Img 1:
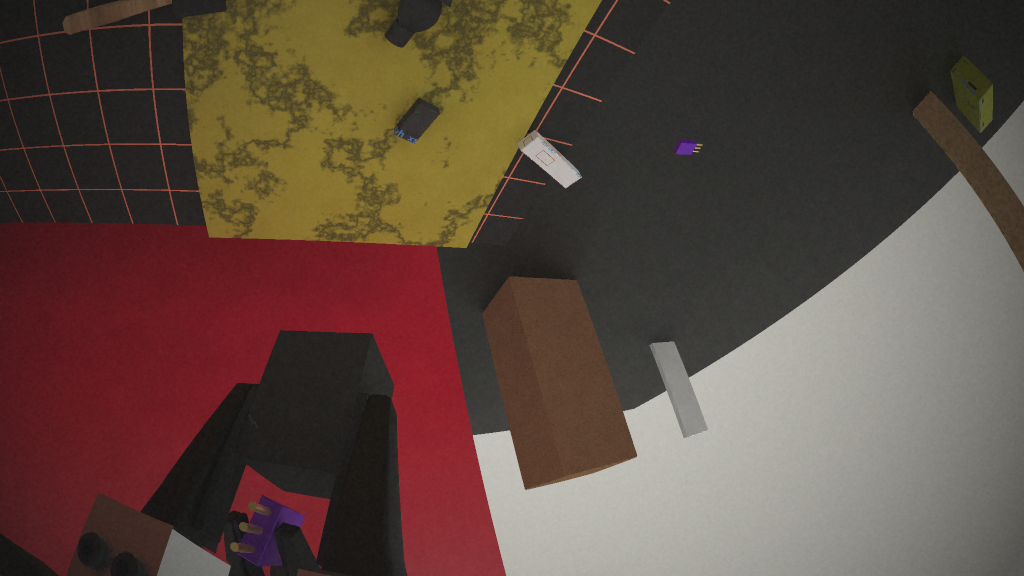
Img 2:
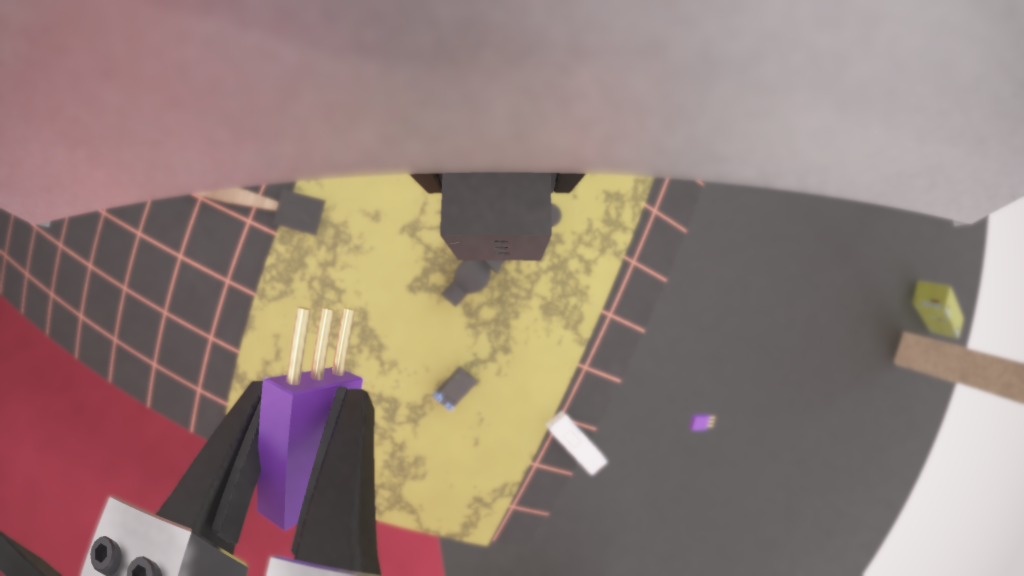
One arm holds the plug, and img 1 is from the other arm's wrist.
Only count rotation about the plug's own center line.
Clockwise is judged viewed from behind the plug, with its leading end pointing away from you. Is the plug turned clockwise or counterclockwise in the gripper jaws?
Counterclockwise
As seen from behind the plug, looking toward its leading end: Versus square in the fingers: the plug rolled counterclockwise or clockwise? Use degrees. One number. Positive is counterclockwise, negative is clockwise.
16
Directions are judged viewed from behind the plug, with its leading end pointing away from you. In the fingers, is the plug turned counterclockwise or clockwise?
Counterclockwise
